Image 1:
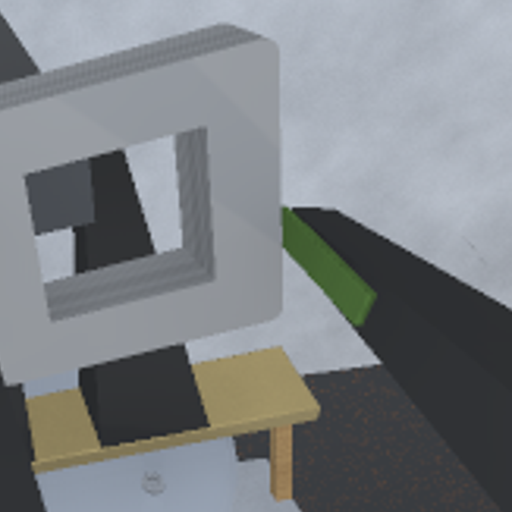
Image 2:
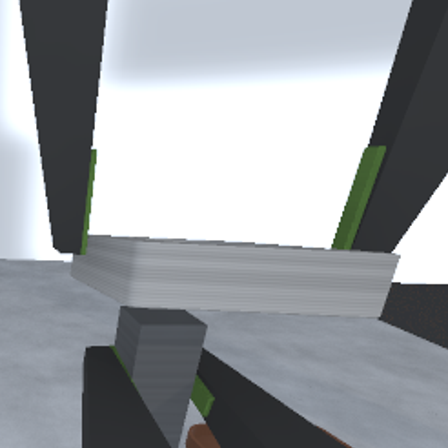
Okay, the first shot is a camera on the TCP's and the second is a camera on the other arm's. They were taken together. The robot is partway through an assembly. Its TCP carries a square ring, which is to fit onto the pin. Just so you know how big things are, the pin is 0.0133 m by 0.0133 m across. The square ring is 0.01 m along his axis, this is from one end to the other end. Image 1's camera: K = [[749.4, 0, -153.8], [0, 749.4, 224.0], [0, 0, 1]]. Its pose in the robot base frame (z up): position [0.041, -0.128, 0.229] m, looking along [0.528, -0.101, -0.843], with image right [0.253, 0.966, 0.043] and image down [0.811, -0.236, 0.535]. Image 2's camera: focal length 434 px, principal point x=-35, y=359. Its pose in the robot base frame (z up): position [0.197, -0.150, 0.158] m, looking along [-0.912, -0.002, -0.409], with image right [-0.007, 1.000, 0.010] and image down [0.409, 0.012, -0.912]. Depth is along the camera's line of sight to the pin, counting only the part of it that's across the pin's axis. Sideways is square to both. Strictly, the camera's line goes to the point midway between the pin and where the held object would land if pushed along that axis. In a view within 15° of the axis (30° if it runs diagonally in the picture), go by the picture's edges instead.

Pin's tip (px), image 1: x=49, y=197
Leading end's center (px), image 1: x=97, y=199
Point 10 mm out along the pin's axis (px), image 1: x=67, y=232
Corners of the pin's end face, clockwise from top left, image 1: x=1, y=171, x=88, y=150, x=95, y=222, x=13, y=241
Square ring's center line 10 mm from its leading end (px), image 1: x=122, y=228
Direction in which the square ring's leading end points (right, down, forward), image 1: [-0.05, -0.43, 0.90]
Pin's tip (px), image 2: x=161, y=314
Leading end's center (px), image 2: x=192, y=292
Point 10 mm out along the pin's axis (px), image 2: x=170, y=268
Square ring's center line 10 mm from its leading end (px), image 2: x=202, y=244
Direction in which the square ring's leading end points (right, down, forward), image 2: [-0.05, 0.95, 0.31]
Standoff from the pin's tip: 4.7 mm
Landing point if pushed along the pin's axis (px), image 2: x=188, y=313
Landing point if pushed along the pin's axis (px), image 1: x=87, y=184
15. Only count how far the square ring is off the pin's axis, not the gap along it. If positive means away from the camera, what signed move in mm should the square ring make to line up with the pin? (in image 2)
-3.4 mm
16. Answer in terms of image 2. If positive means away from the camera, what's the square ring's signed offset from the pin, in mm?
+3.4 mm
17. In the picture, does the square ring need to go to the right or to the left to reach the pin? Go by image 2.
It needs to go to the left.
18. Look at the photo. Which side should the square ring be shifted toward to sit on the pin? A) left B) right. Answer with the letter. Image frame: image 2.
A
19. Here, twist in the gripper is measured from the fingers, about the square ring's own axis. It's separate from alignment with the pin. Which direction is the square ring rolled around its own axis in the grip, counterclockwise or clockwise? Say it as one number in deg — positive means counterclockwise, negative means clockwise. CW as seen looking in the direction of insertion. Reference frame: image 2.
15
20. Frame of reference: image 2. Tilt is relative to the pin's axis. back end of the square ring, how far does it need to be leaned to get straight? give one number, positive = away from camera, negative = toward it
-7°
